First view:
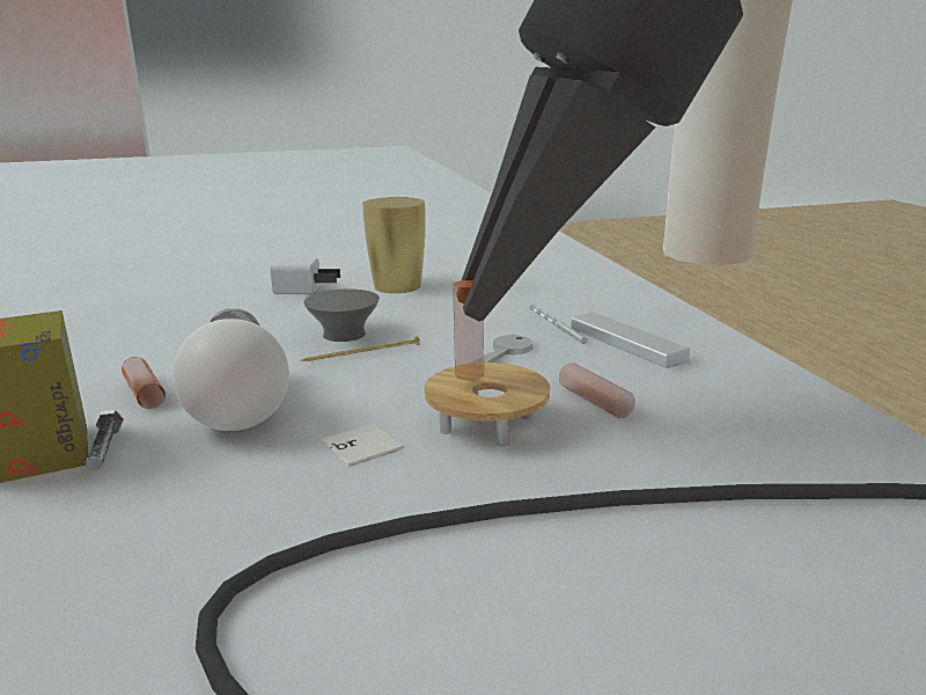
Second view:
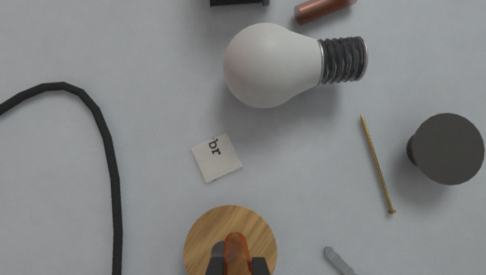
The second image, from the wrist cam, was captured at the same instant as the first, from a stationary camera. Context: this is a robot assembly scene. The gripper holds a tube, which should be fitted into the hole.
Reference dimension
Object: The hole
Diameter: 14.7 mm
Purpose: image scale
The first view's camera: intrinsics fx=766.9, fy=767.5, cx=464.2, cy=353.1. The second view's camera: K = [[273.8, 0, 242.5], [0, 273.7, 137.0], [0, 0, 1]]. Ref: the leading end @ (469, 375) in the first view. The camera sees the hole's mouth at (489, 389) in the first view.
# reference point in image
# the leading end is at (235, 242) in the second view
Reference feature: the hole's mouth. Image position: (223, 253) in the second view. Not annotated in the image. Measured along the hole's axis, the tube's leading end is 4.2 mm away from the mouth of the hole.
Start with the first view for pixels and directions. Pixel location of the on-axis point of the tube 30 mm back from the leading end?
(468, 307)

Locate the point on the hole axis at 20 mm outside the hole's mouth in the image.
(489, 345)

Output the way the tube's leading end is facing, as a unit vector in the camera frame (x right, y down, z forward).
[0.02, 0.94, 0.33]

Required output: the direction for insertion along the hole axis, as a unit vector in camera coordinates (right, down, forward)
[0.01, 0.93, 0.37]

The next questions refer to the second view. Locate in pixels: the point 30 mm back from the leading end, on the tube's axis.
(237, 263)

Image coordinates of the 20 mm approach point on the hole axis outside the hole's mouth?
(221, 267)

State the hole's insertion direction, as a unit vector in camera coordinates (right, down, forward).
[-0.02, 0.08, 1.00]

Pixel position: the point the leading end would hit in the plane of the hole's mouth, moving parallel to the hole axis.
(235, 240)

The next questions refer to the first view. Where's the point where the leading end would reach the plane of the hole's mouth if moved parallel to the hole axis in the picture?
(469, 384)

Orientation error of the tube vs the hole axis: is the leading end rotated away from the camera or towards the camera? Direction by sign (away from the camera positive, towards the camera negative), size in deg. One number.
-2.3

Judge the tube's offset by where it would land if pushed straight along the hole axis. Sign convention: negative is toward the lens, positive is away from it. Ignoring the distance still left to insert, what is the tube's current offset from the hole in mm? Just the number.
5.3

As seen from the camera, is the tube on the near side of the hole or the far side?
far
